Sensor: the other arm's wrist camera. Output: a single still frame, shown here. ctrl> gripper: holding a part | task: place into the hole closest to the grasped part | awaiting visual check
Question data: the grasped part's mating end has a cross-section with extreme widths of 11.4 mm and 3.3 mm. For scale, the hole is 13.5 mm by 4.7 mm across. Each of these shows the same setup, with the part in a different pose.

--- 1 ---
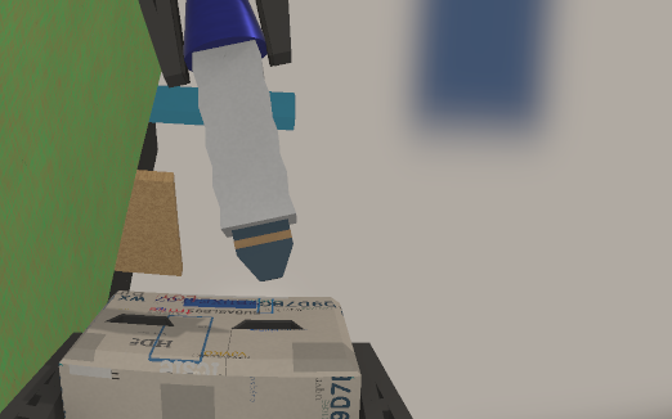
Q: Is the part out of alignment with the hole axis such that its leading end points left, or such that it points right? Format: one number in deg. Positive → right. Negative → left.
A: 12

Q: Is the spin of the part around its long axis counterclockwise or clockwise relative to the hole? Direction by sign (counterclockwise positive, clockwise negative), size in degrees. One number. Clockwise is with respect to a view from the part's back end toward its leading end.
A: 0

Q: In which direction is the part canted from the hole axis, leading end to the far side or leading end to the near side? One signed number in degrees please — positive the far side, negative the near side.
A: -23
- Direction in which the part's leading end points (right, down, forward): [0.21, 0.90, -0.37]

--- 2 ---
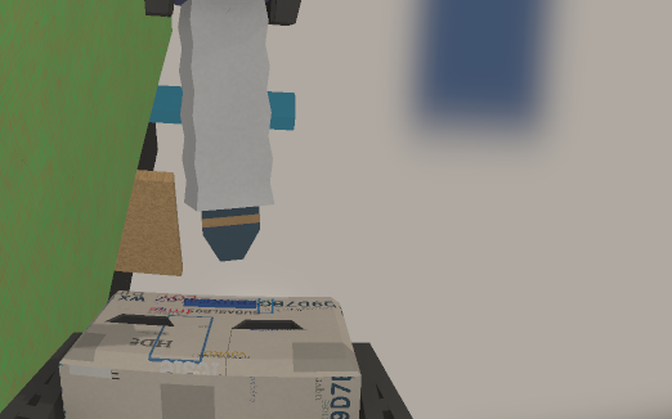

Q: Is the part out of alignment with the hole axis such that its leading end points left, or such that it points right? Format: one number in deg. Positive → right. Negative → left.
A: 3

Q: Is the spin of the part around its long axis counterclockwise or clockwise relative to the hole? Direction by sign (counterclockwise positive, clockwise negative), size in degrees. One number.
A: 21

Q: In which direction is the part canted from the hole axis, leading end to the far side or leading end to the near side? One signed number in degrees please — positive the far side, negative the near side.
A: -1
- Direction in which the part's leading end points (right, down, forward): [0.03, 1.00, -0.01]

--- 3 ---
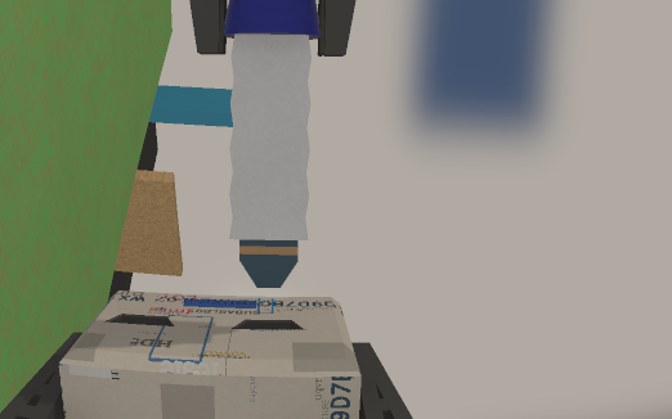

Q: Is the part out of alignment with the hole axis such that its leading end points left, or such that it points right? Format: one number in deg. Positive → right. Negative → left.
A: 0

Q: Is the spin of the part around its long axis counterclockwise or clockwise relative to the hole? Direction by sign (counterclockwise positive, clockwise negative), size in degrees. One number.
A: 0

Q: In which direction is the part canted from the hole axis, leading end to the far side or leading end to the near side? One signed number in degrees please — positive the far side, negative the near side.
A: 0
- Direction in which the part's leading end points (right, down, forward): [-0.02, 1.00, 0.00]

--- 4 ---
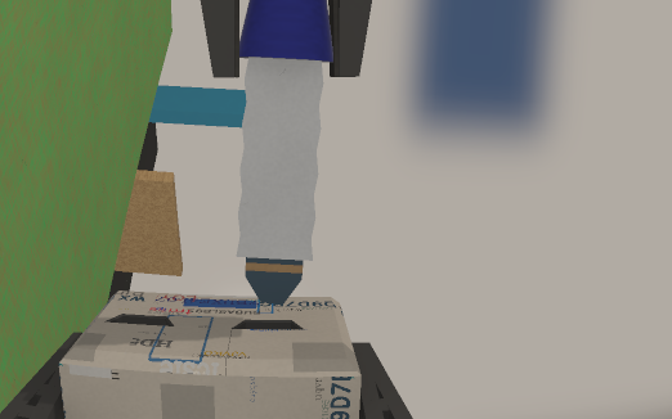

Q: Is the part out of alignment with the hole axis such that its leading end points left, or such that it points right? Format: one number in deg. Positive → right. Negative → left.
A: -2

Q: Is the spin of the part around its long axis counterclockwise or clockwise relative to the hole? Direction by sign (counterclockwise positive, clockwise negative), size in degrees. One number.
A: -1

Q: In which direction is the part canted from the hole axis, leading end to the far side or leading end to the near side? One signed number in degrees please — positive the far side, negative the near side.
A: 1
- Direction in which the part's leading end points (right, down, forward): [-0.05, 1.00, 0.02]
